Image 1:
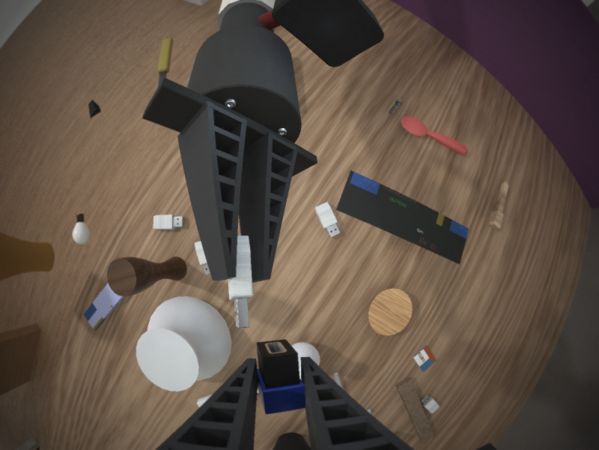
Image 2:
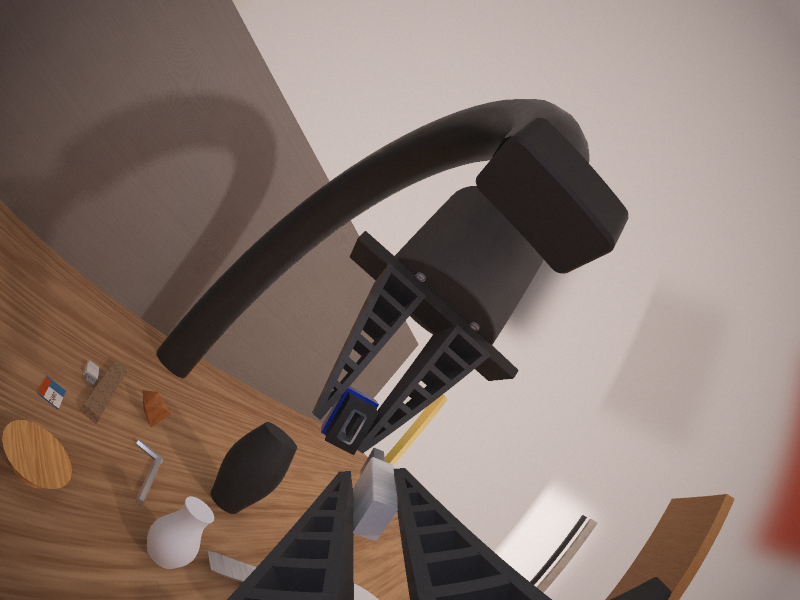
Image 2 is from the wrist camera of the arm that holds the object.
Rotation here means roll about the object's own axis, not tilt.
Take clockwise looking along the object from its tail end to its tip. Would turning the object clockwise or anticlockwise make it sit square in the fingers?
anticlockwise
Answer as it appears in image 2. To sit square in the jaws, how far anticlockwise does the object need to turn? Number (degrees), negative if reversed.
30
